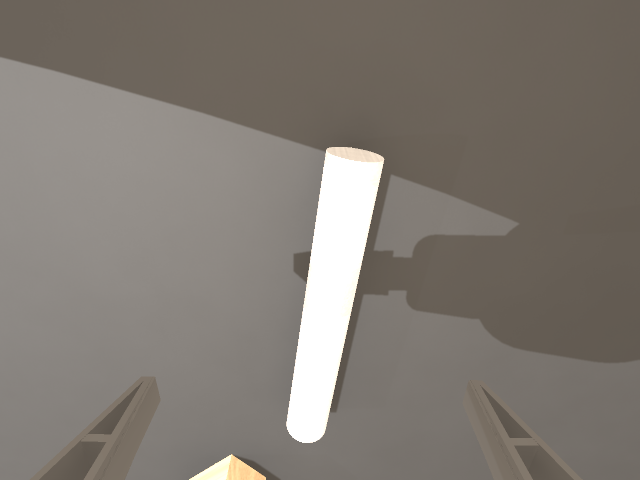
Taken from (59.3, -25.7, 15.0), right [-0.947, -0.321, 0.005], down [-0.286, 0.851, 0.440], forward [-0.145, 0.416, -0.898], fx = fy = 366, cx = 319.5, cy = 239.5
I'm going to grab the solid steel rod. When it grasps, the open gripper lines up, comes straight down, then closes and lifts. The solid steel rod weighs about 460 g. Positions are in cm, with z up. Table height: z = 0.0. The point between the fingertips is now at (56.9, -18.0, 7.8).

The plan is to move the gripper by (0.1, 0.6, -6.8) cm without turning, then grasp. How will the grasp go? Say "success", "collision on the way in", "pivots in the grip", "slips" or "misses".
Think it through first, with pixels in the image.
Open fingertips: (214, 273) and (402, 276)
Their height above the table: 0.9 cm
Way in: clear.
The fingers overlap it by 1.3 cm from their tips.
Width at the pads: 2.2 cm
Once gripped, the pads press on it head-on.
Weight: about 460 g
Center of mass: (326, 315), 2.1 cm horizontally from the middle of where it's gripped
The pads can hold that.
Answer: success
